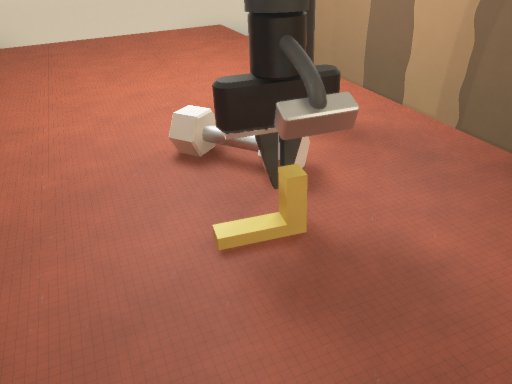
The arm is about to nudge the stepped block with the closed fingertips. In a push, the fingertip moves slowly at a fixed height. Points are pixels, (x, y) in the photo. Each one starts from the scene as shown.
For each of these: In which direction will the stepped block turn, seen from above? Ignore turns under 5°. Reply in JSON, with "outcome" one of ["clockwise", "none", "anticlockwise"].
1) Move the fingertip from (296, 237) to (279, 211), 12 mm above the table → {"outcome": "anticlockwise"}
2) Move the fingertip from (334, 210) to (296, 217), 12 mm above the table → {"outcome": "none"}
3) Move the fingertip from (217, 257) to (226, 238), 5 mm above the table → {"outcome": "clockwise"}
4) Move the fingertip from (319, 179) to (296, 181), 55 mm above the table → {"outcome": "none"}
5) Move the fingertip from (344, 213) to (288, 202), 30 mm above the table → {"outcome": "anticlockwise"}
